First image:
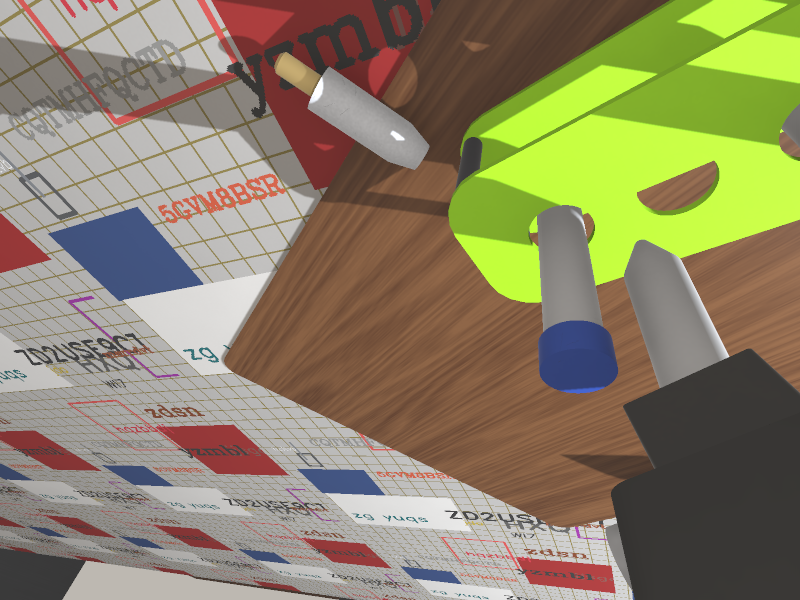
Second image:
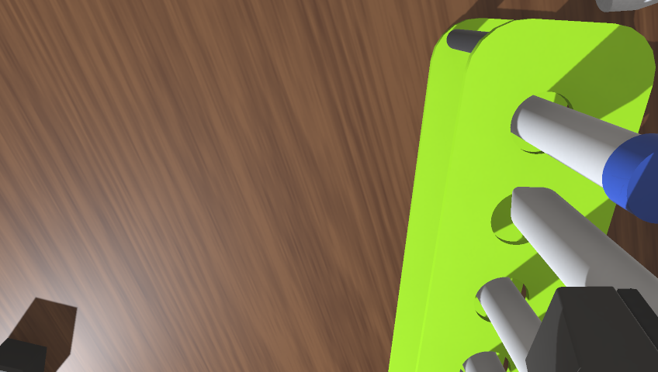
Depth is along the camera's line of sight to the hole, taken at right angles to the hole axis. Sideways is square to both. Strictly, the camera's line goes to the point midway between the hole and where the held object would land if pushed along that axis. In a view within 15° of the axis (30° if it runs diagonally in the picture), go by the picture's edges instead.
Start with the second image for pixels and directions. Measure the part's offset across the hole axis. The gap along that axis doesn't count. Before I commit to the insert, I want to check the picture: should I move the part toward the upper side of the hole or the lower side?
Move it toward the lower side in the picture.
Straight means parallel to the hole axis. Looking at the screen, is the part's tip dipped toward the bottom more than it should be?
No
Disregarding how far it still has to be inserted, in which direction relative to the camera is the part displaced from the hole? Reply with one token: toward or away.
toward
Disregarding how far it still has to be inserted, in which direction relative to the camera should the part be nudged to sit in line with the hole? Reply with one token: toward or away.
away
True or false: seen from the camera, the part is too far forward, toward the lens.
True
